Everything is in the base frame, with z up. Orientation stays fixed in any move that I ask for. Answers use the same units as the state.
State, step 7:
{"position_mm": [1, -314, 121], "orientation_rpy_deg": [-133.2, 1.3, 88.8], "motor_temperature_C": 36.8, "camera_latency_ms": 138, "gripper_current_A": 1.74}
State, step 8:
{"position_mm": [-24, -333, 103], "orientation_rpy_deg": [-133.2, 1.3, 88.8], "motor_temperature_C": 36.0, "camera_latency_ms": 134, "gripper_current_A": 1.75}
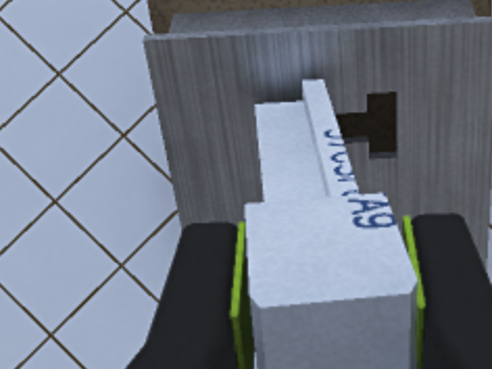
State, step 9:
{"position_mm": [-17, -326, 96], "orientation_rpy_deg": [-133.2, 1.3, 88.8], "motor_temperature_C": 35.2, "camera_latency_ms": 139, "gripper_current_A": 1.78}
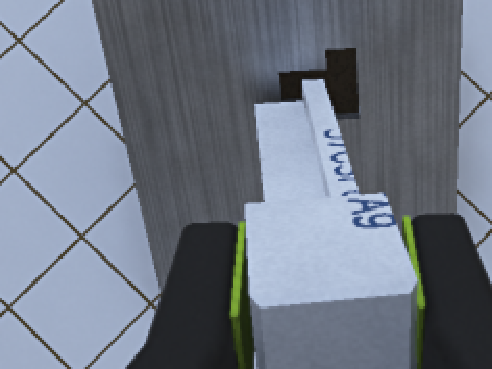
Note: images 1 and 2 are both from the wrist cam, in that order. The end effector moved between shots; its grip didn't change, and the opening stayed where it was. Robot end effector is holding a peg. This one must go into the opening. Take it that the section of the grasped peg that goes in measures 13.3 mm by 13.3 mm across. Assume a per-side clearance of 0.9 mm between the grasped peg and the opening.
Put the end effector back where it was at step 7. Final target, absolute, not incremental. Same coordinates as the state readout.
[1, -314, 121]
